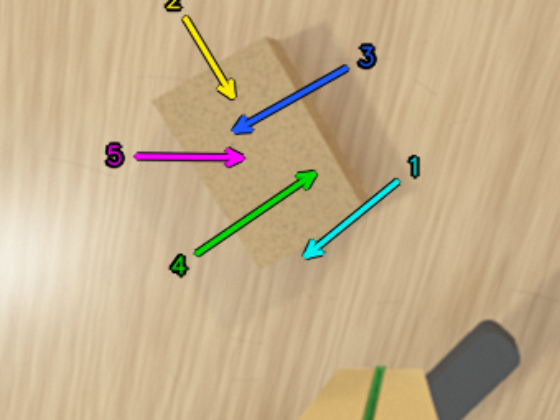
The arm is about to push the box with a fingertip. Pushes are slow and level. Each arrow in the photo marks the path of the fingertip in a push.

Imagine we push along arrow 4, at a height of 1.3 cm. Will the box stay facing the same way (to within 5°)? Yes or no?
No
